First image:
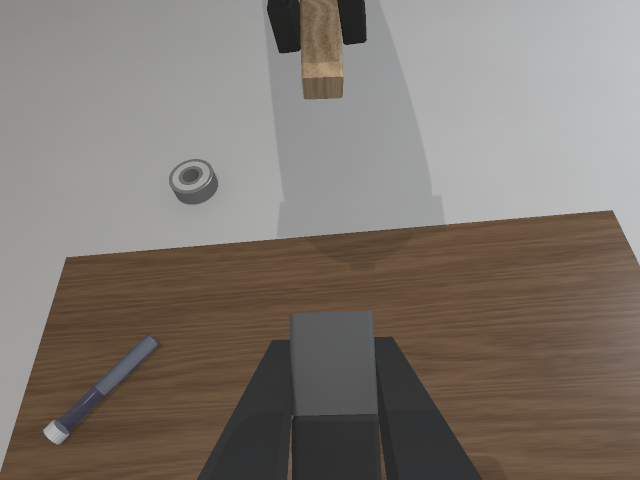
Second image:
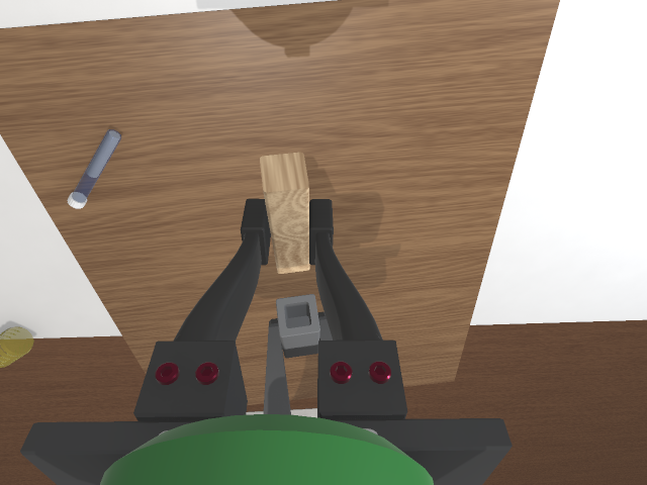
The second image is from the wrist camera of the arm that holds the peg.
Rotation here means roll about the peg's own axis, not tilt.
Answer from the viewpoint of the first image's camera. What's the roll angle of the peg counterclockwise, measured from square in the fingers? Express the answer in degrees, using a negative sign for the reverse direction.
-8
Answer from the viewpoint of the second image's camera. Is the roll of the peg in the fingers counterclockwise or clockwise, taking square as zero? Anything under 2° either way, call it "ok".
Counterclockwise
